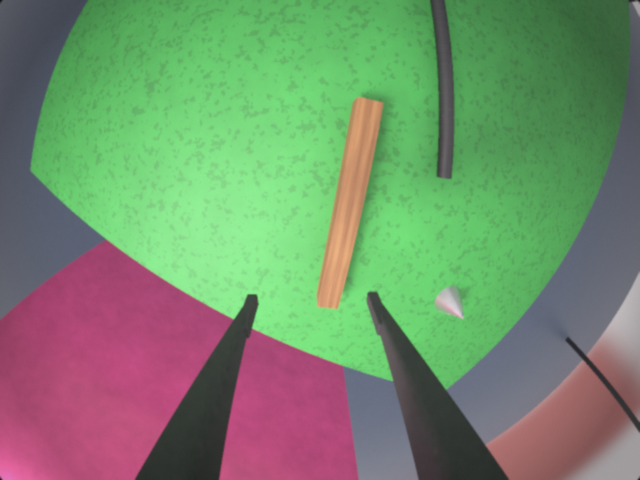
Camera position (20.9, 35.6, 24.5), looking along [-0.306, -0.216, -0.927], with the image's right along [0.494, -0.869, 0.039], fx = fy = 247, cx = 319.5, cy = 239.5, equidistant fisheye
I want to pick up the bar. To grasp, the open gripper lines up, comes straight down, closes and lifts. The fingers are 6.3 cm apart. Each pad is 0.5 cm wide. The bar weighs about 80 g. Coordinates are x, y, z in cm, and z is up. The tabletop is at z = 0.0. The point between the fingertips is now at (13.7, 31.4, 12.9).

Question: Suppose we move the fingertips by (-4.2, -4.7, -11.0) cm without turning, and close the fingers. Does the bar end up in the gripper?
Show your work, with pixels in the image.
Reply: Open fingertips: (301, 285) and (359, 283)
Their height above the table: 1.9 cm
Way in: clear.
The fingers overlap it by 0.7 cm from their tips.
Width at the pads: 2.4 cm
Once gripped, the pads press on it about 10° from head-on.
Weight: about 80 g
Center of mass: (346, 210), 8.1 cm horizontally from the middle of where it's gripped
The pads can hold that.
Answer: Yes

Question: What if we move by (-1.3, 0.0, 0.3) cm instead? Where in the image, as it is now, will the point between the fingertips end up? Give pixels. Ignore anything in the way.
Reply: (302, 316)

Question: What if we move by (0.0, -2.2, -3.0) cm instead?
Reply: (339, 286)
